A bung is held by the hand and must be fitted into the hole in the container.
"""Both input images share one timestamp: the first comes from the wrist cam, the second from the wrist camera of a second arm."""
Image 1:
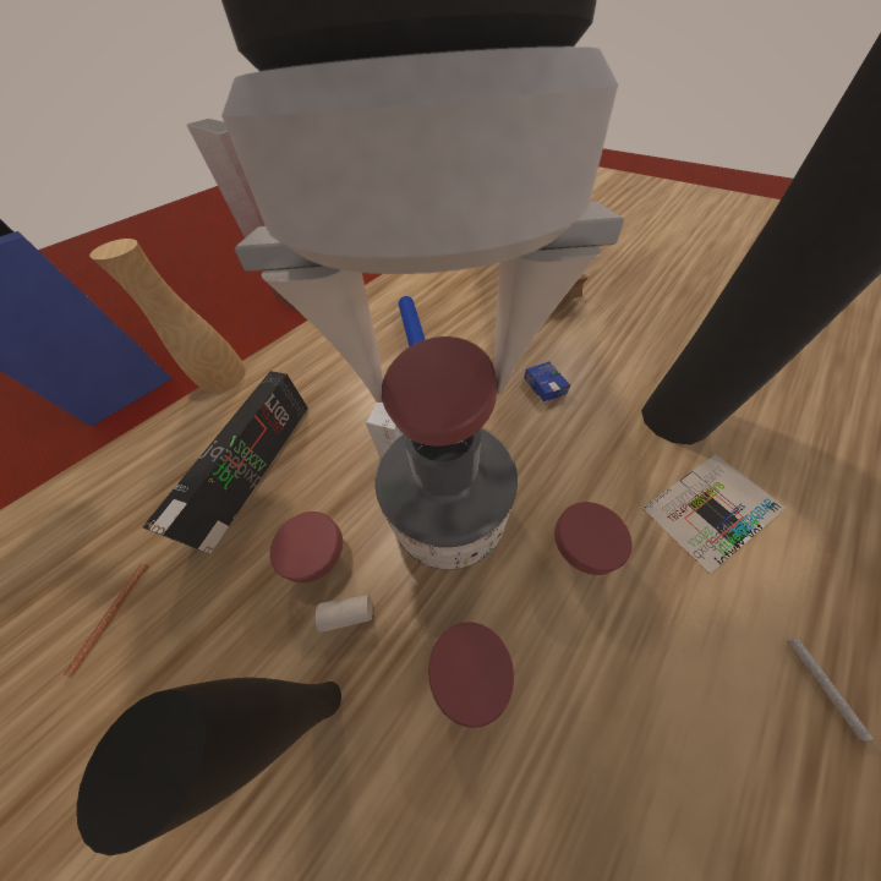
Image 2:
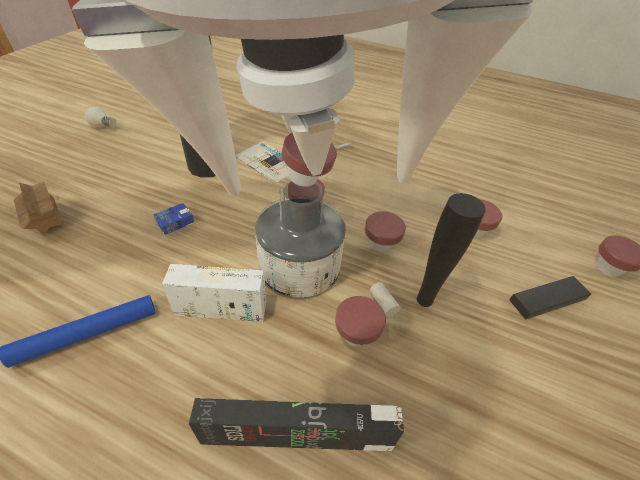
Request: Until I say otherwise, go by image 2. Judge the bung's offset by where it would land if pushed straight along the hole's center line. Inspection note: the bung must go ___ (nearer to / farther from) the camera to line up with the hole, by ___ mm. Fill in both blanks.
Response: Nearer to, 4.3 mm
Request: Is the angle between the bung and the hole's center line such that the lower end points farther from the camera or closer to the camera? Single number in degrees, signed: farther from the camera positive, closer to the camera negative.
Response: 5
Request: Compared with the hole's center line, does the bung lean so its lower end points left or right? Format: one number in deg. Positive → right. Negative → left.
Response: -11
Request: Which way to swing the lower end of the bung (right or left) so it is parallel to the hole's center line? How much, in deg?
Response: right, 11°
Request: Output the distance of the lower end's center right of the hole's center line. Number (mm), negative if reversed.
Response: 0.4
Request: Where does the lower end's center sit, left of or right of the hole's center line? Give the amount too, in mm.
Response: right, 0.4 mm
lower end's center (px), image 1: (449, 420)
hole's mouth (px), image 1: (442, 433)
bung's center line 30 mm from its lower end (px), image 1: (437, 383)
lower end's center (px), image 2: (302, 176)
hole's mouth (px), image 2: (301, 191)
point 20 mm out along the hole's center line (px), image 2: (302, 172)
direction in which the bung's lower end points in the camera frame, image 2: [-0.25, 0.60, 0.76]
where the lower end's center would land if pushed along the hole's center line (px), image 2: (302, 188)
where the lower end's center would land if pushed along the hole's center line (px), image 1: (450, 435)
